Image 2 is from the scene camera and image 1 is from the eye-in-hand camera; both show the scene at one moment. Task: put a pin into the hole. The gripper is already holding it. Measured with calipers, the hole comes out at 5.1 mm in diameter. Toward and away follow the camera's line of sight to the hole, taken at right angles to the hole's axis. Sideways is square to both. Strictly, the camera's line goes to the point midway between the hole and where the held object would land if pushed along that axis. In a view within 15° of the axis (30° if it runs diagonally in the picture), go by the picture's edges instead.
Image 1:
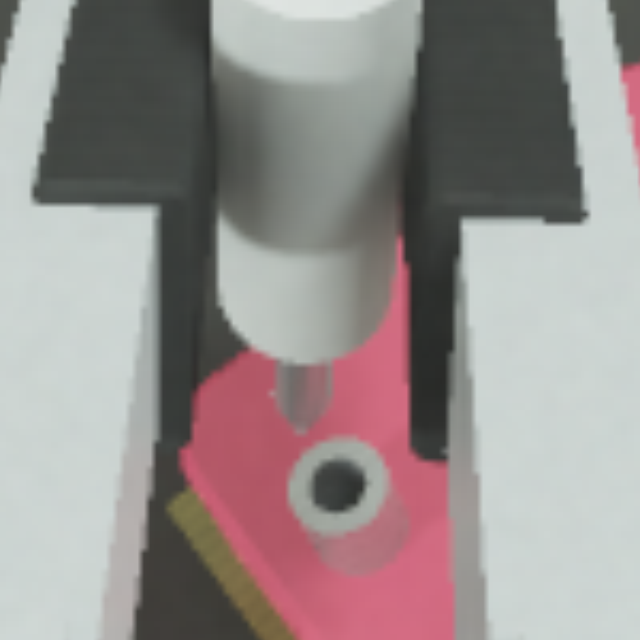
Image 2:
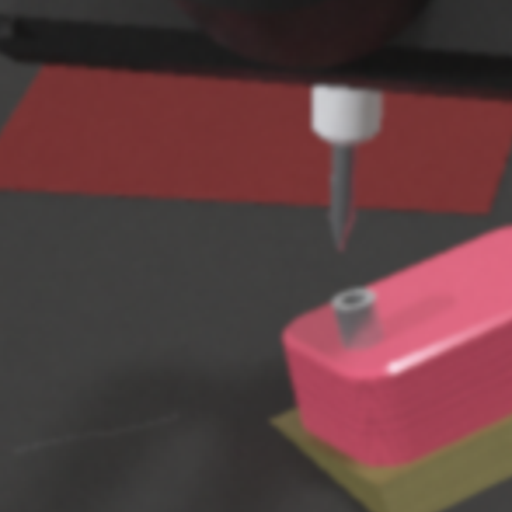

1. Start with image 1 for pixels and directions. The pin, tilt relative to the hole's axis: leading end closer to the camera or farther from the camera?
farther

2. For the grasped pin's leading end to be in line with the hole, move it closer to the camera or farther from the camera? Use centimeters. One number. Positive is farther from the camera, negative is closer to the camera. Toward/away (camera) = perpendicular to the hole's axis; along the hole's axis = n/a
-0.04

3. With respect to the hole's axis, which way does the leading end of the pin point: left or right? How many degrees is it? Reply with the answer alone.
12° left

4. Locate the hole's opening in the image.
(337,485)

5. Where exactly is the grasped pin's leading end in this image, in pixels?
(301,431)

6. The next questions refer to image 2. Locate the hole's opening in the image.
(353,299)

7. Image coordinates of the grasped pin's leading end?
(339,250)

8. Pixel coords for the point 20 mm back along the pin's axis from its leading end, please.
(344,158)

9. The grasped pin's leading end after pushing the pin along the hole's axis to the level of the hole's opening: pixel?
(350,299)

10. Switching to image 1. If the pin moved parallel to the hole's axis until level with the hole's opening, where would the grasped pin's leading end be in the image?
(330,484)
